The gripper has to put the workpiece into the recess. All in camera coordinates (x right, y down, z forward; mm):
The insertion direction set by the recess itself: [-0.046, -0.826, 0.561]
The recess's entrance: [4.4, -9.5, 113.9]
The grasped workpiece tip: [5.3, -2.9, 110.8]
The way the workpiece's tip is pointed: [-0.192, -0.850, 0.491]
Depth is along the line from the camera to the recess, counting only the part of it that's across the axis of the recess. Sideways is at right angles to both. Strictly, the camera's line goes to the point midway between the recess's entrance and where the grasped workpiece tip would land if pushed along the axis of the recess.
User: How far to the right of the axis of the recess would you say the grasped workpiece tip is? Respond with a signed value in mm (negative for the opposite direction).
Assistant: 0.4

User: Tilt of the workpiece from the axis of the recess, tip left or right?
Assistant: left

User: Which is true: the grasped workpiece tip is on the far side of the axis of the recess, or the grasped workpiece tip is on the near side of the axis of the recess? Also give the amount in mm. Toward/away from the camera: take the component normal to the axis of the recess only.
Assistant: 1.2 mm to the far side

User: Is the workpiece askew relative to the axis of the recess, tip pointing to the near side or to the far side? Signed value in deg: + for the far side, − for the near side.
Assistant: -5
